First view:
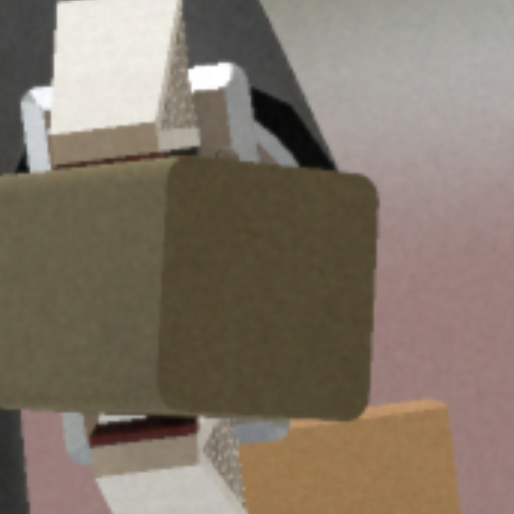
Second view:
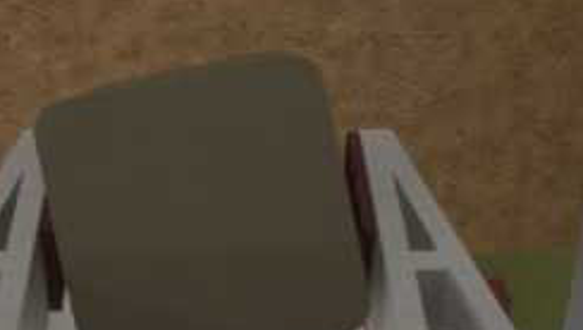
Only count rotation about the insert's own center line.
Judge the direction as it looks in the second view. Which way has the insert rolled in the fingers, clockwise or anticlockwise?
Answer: Anticlockwise

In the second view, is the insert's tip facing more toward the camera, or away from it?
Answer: Away
